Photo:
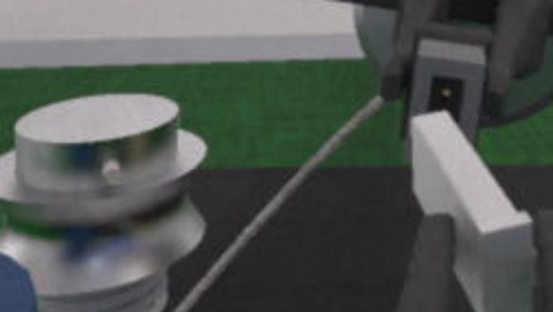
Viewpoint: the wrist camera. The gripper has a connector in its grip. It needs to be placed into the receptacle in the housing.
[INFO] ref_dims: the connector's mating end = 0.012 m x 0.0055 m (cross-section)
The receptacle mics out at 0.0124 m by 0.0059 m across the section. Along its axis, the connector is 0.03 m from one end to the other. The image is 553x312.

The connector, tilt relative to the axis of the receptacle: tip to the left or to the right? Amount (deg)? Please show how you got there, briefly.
Tip at (430, 150)
20 mm back along its center line: (477, 229)
If it were straight, that would be at (424, 209)
The difference has a component of 54.6 px to the right
At about 8.12 px/mm, that's 54.6 / 8.12 = 6.7 mm
Its back end leans asin(6.7 / 20) = 20° that way, so its tip points to the left
Answer: 20° left
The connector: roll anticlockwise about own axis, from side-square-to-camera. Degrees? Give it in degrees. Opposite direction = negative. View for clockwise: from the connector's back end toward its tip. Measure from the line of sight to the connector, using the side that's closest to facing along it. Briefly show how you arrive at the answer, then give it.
Across its tip, its midline runs from (412, 154) to (447, 147)
Square to the camera, that would run from (414, 161) to (445, 140)
So it's rolled about 26° clockwise
Answer: -26
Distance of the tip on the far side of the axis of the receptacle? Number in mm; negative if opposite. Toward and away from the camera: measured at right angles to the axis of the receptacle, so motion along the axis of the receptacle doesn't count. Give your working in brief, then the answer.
Tip at (430, 150), receptacle at (444, 112)
Gap along the axis ≈ 19.4 mm
Pushed straight in, it lands at (434, 110)
Its miss has a component of 1.0 px nearer to the camera
Scale that way ≈ 5.82 px/mm
Offset = 1.0 / 5.82 = 0.2 mm
Answer: -0.2
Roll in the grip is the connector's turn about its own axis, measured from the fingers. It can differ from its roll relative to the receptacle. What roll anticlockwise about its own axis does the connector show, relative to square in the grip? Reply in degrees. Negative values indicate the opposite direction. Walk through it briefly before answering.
Across its tip, its midline runs from (412, 154) to (447, 147)
Square in the fingers, that would run from (412, 155) to (447, 146)
So it's rolled about 1° clockwise
Answer: -1
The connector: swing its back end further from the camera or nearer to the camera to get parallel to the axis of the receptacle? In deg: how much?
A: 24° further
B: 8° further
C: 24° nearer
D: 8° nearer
D
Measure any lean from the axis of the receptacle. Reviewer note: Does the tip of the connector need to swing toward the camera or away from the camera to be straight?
The tip needs to swing 8° away from the camera.
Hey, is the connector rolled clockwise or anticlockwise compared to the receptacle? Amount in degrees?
11° anticlockwise
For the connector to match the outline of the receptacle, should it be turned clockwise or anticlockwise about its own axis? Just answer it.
clockwise
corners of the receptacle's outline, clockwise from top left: (432, 74), (466, 79), (455, 150), (421, 145)
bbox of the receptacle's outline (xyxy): [421, 74, 466, 150]
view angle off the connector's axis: 33°
